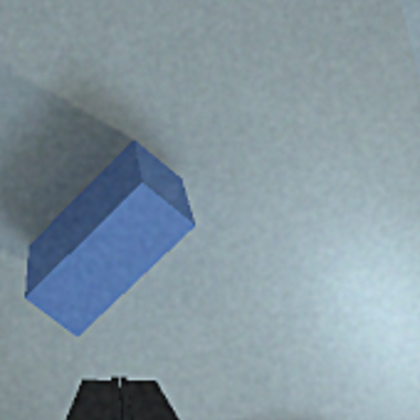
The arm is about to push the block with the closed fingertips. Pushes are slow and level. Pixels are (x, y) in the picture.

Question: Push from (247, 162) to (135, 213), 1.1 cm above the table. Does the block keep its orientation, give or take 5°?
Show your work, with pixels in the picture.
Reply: In the picture, it goes mostly left.
The center of mass is at (106, 236). Projected to the push's height, it's at (105, 227).
The push's line passes through the center of mass.
Pushing left, through the center of mass, slides it with almost no turn.
Answer: Yes.
